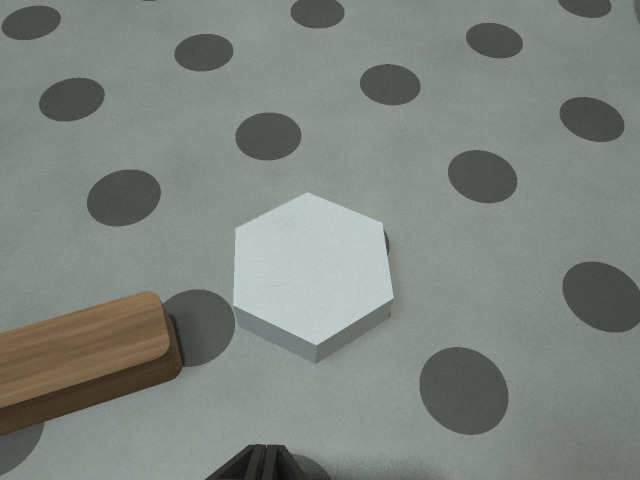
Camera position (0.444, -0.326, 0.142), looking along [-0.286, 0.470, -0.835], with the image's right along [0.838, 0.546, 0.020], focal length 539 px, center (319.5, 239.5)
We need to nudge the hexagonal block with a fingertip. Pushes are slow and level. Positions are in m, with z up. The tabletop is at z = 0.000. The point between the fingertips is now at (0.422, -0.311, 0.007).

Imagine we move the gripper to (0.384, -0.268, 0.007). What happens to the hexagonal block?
It slides, and turns clockwise by about 40° (seen from above).
